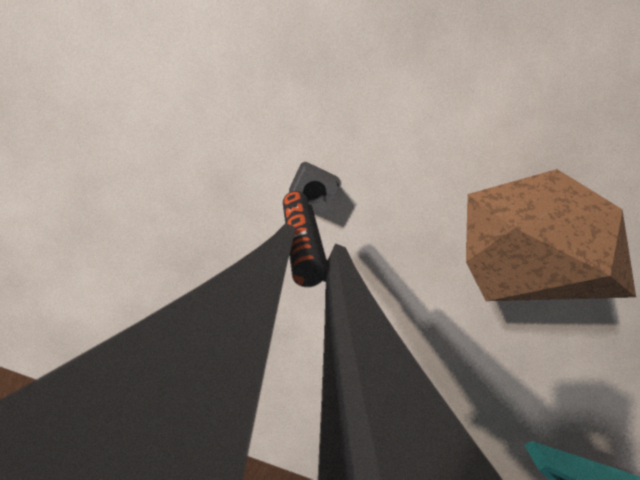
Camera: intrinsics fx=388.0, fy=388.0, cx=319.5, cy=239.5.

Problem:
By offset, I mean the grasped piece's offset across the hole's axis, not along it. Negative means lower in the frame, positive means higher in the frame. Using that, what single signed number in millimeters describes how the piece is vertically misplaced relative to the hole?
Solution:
+4 mm
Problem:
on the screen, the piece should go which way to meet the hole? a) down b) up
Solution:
a
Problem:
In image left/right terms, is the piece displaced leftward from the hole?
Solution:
Yes
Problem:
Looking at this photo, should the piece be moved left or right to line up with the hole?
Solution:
It should be moved right.
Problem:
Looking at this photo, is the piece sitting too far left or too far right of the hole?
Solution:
It's sitting too far left.
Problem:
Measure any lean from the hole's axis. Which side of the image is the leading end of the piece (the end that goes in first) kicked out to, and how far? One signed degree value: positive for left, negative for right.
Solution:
6°
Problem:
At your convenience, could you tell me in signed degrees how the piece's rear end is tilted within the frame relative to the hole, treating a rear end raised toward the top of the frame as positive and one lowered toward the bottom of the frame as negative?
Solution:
-10°
